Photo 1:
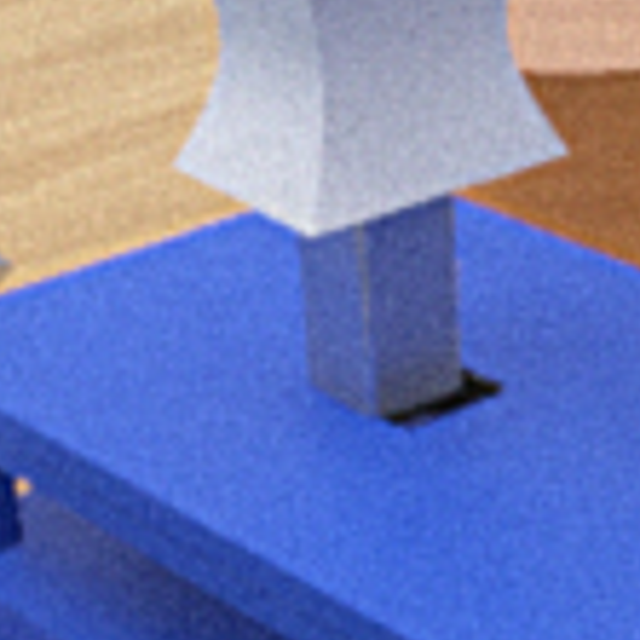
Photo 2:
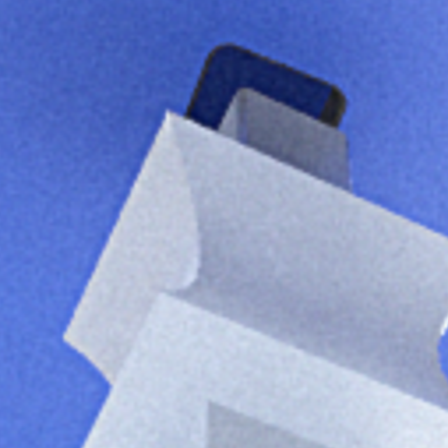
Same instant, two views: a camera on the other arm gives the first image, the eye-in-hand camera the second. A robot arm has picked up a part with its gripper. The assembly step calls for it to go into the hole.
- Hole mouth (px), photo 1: (415, 388)
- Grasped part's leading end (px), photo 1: (385, 386)
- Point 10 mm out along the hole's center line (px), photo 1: (410, 270)
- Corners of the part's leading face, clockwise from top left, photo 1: (308, 384), (396, 352), (462, 387), (373, 421)
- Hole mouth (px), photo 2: (257, 131)
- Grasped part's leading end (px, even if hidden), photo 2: (269, 160)
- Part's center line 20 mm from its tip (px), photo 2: (274, 308)
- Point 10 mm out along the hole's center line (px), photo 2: (257, 200)
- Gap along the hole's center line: 0 mm
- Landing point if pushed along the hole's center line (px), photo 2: (269, 159)
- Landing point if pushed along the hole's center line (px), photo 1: (385, 388)

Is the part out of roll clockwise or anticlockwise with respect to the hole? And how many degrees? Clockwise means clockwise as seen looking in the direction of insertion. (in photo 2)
4 degrees clockwise

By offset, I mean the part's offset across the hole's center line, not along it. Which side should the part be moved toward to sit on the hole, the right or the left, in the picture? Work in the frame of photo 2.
left

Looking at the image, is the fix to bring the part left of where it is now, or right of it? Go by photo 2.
The fix is to bring it left.

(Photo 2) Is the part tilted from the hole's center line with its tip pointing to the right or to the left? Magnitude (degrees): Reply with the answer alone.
1 degree left

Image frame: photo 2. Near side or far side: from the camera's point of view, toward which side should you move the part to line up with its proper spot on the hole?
Near side
